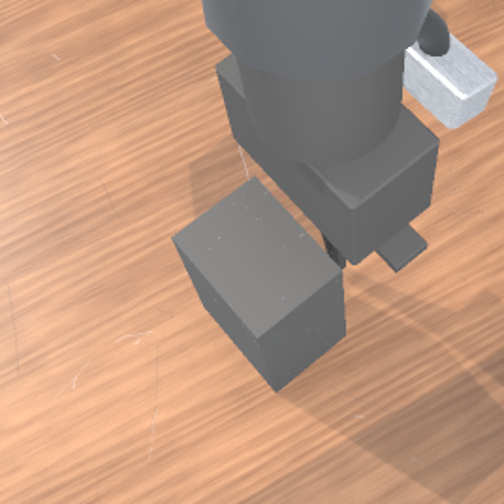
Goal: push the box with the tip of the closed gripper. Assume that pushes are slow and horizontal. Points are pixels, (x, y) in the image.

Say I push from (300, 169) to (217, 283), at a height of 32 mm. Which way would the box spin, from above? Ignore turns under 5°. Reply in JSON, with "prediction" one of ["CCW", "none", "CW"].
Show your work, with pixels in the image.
In the image, it goes mostly down.
The center of mass is at (266, 290). Projected to the push's height, it's at (268, 300).
The push's line passes left of the center of mass.
Pushing down, left of the center of mass, turns it counterclockwise.
Answer: {"prediction": "CCW"}
